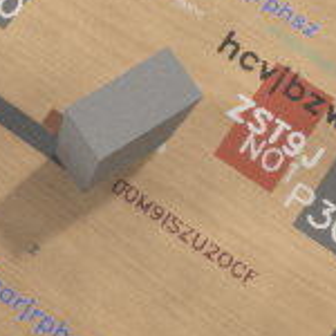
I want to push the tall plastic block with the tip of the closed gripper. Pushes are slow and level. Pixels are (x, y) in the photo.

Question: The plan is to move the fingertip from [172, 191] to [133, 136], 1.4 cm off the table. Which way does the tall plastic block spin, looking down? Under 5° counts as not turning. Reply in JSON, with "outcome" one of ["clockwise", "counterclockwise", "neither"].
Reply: {"outcome": "counterclockwise"}

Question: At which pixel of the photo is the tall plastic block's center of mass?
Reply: [121, 127]
